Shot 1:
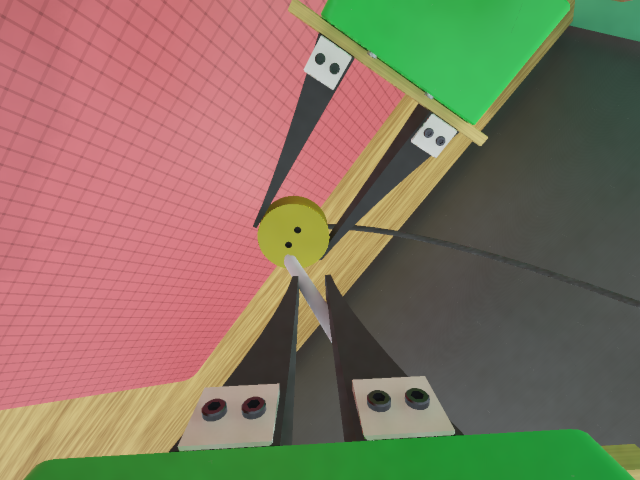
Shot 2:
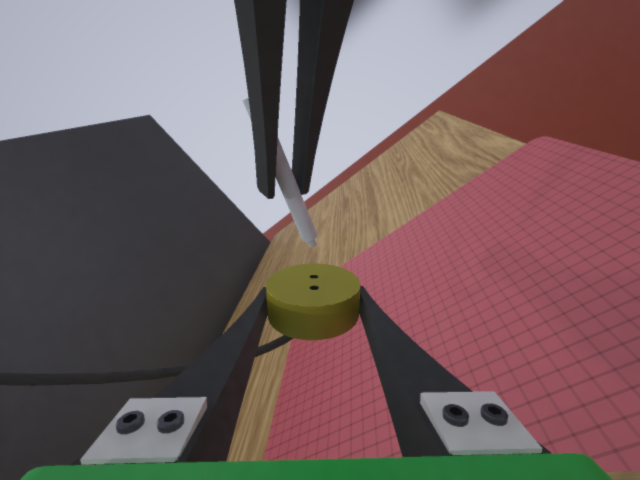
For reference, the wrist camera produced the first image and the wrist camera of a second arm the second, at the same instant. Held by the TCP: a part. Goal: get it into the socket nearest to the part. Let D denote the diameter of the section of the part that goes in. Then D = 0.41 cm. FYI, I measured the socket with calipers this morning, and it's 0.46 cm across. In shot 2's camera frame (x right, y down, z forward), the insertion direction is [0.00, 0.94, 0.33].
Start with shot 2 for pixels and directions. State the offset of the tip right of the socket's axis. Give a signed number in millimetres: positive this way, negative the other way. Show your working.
Tip at (313, 245), socket at (314, 276)
Gap along the axis ≈ 16.9 mm
Pushed straight in, it lands at (313, 276)
Its miss has a component of 0.5 px left
Scale that way ≈ 1.97 px/mm
Offset = 0.5 / 1.97 = 0.3 mm
So: -0.3

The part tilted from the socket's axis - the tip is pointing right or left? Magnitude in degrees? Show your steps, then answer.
Tip at (313, 245)
30 mm back along its center line: (290, 190)
If it were straight, that would be at (312, 184)
The difference has a component of 22.3 px left
At about 2.2 px/mm, that's 22.3 / 2.2 = 10.1 mm
Its back end leans asin(10.1 / 30) = 20° that way, so its tip points right
So: 20 degrees right

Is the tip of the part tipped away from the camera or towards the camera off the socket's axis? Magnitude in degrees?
7 degrees away

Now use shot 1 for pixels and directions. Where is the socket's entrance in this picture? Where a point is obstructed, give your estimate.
(288, 244)

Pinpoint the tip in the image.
(287, 257)

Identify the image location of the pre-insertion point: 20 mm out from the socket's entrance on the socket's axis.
(287, 259)

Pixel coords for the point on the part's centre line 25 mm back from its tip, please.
(302, 280)

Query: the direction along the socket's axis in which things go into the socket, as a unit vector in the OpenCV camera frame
[-0.04, -0.42, 0.91]

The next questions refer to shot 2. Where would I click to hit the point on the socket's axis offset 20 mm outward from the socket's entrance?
(313, 239)

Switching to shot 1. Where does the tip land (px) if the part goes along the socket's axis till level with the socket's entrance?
(288, 245)

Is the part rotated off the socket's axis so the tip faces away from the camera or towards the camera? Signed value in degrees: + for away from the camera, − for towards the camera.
-1
